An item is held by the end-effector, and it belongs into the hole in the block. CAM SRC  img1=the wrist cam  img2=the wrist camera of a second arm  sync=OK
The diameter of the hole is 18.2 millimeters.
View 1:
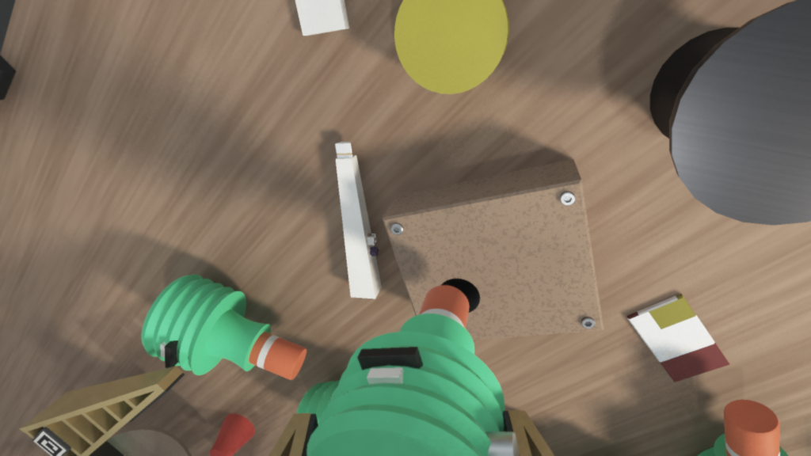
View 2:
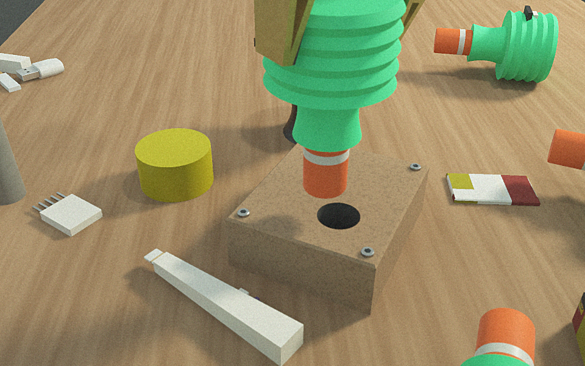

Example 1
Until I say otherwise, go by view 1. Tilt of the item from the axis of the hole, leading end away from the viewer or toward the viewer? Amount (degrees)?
0.0°
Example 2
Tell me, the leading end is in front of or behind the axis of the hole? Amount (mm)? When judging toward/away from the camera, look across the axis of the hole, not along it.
in front, 5 mm
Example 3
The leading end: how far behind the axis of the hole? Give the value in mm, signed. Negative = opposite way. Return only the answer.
-5
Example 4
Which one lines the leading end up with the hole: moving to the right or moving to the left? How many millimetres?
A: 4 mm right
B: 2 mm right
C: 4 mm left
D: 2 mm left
A
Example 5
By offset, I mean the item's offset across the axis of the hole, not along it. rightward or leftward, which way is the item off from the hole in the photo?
leftward
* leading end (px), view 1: (446, 303)
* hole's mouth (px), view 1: (458, 296)
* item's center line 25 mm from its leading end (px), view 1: (435, 346)
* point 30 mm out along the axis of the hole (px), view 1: (447, 343)
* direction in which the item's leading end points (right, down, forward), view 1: [0.24, -0.43, 0.87]
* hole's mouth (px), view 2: (338, 215)
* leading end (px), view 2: (324, 186)
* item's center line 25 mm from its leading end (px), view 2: (327, 132)
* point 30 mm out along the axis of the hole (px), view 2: (342, 154)
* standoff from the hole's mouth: 14 mm
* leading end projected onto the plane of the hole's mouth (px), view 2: (323, 213)
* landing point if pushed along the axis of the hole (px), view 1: (451, 284)
